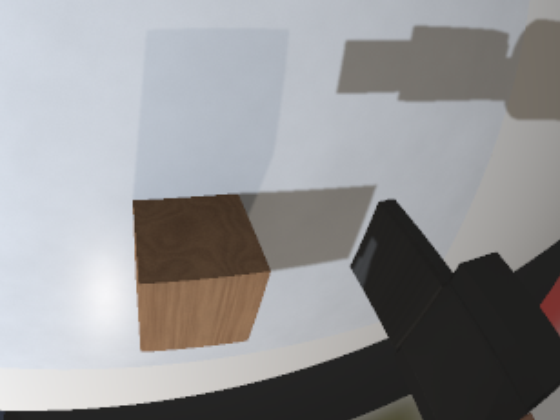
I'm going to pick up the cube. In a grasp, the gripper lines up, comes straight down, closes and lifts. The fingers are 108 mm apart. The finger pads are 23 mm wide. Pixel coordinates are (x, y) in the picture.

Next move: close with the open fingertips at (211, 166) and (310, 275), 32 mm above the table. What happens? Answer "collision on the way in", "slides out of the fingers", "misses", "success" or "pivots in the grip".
slides out of the fingers
